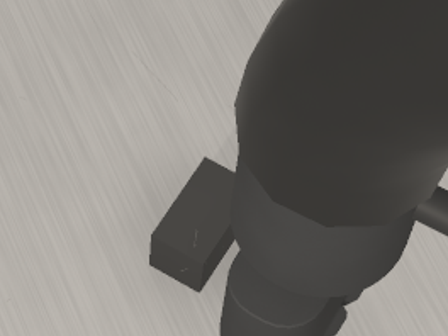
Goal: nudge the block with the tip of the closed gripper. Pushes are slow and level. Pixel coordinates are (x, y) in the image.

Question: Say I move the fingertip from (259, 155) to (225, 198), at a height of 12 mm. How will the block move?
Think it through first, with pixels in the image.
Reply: In the image, it goes mostly down.
The center of mass is at (202, 225).
The push's line passes through the center of mass.
Pushing down, through the center of mass, slides it with almost no turn.
Answer: It slides along with almost no turn.
